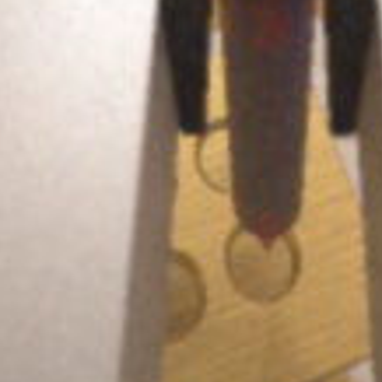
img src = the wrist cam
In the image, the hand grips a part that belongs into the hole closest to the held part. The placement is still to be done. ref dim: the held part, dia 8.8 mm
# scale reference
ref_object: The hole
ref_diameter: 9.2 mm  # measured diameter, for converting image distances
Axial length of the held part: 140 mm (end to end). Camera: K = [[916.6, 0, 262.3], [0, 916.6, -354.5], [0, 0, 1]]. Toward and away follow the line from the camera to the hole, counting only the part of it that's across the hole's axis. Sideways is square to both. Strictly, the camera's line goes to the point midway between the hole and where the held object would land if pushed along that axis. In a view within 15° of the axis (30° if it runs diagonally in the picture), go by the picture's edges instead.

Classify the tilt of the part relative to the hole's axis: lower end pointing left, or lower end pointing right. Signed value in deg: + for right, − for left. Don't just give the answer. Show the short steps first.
Lower end at (267, 247)
50 mm back along its center line: (267, 88)
If it were straight, that would be at (338, 93)
The difference has a component of 65.6 px left
At about 10.18 px/mm, that's 65.6 / 10.18 = 6.4 mm
Its top leans asin(6.4 / 50) = 7° that way, so its lower end points right
Final answer: 7

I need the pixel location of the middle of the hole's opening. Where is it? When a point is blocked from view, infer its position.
(262, 256)

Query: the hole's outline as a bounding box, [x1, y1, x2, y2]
[231, 220, 294, 294]

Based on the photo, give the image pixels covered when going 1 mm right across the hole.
7.3

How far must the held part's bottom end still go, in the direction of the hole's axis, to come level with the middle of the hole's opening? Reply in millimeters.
7.8 mm

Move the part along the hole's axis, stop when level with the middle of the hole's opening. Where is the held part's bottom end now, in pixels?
(259, 264)
